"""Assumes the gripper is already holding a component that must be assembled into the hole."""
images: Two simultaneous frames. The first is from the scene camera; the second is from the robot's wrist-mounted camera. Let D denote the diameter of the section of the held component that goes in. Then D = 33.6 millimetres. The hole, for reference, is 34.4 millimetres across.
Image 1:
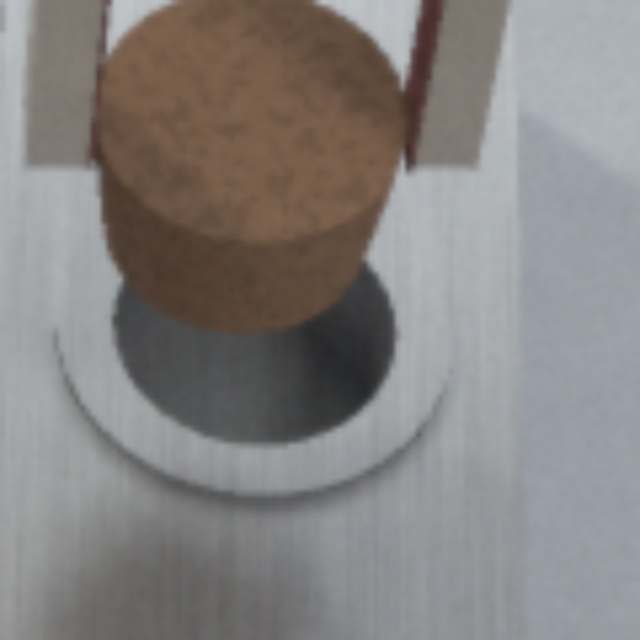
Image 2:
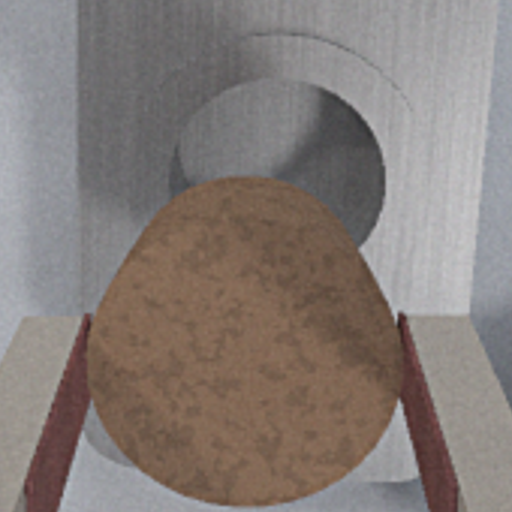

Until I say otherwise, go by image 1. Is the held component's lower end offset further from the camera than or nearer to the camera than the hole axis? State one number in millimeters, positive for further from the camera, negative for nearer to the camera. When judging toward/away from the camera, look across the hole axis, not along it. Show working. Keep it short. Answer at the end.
Image 1: leading end at (235, 223), hole at (254, 327)
Image 2: leading end at (245, 286), hole at (277, 183)
Let g be the gap along the axis, d the offset away from image 1's camera, and s the offset to the right in image 1
s ≈ -4.0 mm
In image 1 it looks 11.6 mm out along the axis: 0.56 g + 0.83 d = 11.6
In image 2 it looks 13.3 mm out along the axis: 0.32 g - 0.93 d + 0.2 s = 13.3
Solving: g = 28.6 mm, d = -5.3 mm
Answer: -5.3
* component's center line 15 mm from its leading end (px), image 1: (246, 149)
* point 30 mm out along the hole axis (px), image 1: (275, 185)
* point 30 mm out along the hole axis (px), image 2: (281, 256)
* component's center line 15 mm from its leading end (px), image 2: (244, 338)
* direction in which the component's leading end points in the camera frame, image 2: [0.04, -0.23, 0.97]
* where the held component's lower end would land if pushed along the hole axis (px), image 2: (247, 212)
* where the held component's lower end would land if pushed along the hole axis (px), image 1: (216, 359)

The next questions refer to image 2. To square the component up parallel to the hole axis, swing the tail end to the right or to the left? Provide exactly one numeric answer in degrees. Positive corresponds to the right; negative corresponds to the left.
0
